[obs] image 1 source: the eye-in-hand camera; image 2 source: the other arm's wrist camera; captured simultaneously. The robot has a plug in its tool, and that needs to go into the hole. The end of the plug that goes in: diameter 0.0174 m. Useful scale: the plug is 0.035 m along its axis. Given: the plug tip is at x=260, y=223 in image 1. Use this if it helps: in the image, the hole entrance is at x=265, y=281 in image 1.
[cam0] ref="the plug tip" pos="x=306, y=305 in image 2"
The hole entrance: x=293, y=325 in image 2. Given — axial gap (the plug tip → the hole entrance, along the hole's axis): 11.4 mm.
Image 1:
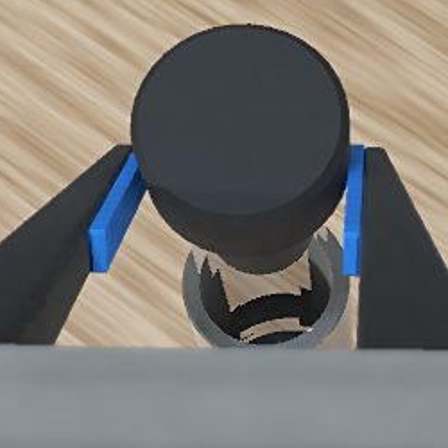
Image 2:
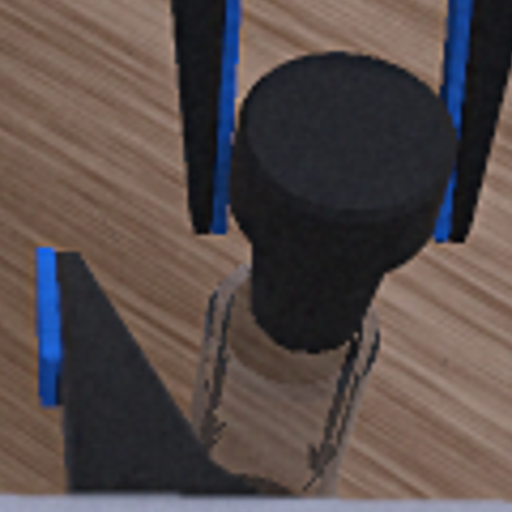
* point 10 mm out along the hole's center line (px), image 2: x=302, y=284
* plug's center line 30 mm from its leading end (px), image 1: x=242, y=136
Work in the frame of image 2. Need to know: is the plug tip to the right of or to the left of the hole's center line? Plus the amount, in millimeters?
right, 1 mm
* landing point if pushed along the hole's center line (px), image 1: x=266, y=252
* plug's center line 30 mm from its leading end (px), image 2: x=341, y=157
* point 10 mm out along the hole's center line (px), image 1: x=261, y=256
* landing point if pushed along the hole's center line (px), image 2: x=295, y=351
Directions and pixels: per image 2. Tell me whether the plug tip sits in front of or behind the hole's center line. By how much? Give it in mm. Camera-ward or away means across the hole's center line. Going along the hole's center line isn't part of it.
in front, 4 mm
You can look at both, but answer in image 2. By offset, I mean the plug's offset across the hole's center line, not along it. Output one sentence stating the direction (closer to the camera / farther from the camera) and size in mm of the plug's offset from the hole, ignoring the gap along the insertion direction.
The plug is 4 mm closer to the camera.
